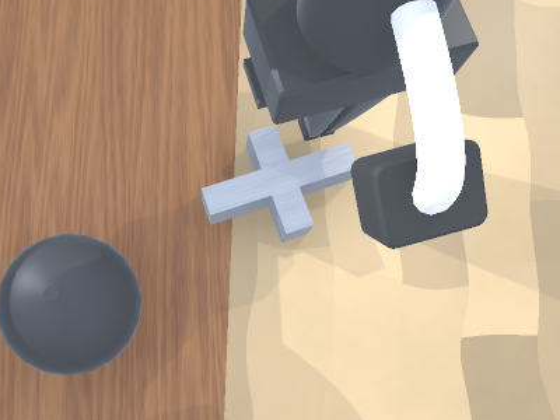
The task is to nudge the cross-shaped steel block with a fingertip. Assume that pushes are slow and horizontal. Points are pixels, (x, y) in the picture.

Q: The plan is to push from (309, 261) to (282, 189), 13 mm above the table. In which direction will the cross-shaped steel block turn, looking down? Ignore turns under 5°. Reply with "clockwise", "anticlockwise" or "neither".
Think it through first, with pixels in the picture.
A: In the picture, it goes mostly up.
The center of mass is at (278, 184).
The push's line passes through the center of mass.
Pushing up, through the center of mass, slides it with almost no turn.
Answer: neither
